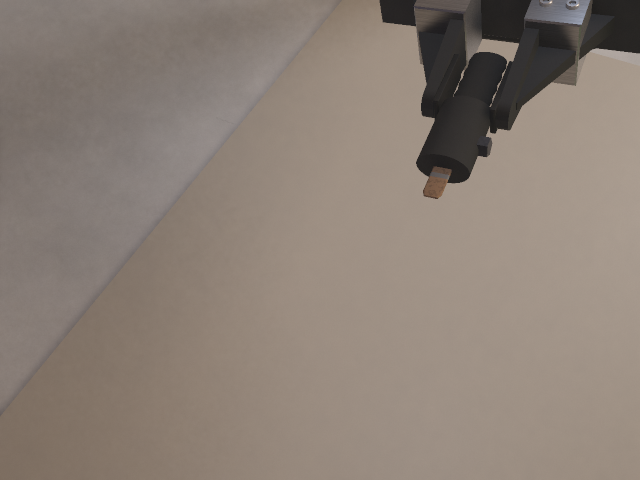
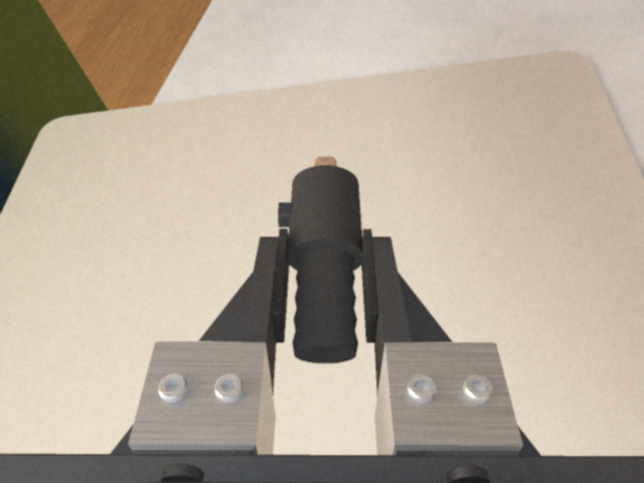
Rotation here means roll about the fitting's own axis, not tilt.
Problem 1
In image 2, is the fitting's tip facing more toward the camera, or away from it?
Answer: Away
